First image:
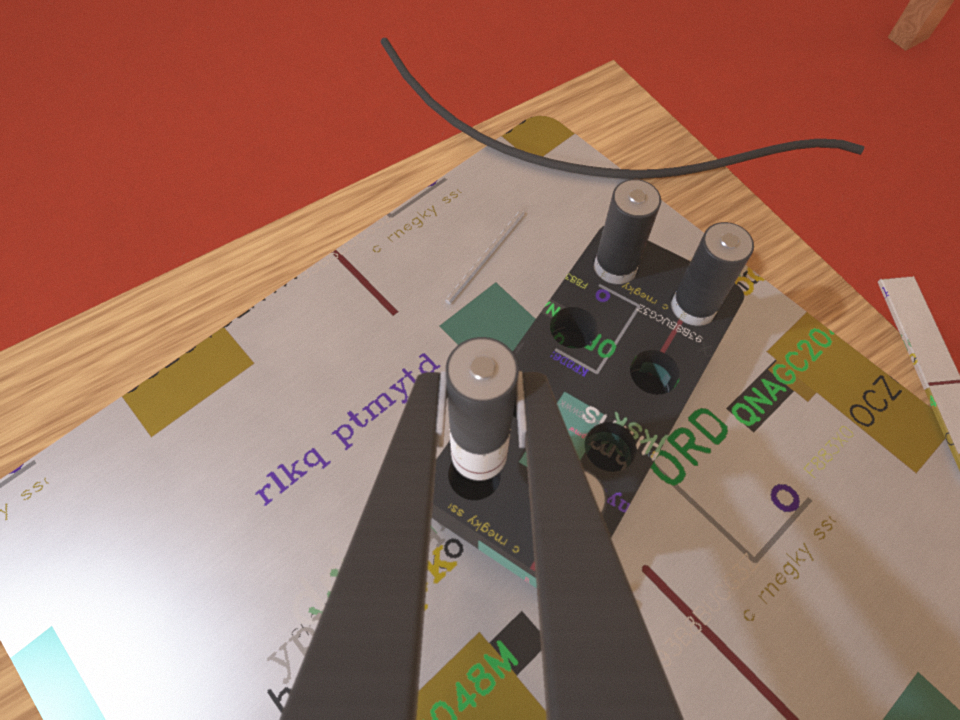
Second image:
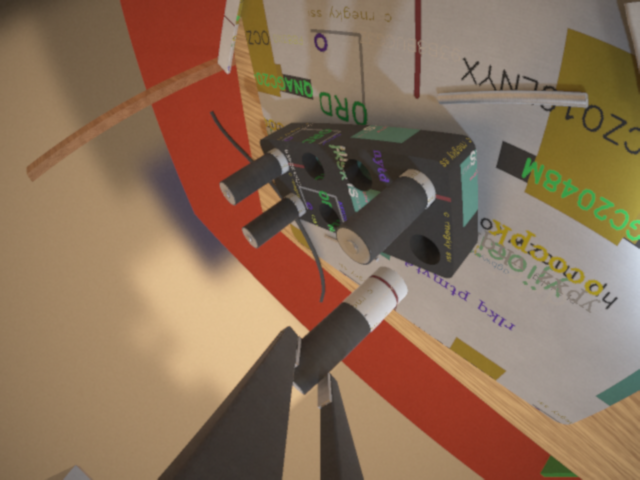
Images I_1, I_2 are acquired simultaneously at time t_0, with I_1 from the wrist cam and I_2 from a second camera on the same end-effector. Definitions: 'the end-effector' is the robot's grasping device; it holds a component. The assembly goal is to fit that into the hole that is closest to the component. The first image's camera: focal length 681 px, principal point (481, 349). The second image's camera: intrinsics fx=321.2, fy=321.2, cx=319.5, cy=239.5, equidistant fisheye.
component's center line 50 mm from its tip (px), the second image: (315, 355)
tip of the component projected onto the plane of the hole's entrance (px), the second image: (424, 246)
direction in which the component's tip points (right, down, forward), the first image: [-0.01, 0.46, 0.89]
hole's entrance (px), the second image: (424, 250)
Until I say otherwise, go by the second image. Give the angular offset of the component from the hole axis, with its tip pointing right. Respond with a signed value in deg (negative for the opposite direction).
0.8
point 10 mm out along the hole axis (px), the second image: (413, 261)
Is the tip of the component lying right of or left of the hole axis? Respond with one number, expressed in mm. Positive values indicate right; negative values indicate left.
-1.3
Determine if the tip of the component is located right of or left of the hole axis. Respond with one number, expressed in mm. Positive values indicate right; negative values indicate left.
-1.3
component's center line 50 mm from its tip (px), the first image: (481, 393)
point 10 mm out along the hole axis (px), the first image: (474, 465)
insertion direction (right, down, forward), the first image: [0.00, 0.46, 0.89]
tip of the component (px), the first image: (479, 453)
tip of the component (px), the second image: (392, 281)
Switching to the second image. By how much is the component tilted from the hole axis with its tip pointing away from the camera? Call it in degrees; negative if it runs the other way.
0.3
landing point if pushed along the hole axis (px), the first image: (479, 477)
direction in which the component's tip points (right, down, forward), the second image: [0.72, -0.56, 0.41]
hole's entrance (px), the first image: (474, 474)
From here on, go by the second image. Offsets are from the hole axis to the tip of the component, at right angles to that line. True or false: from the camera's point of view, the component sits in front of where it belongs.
True
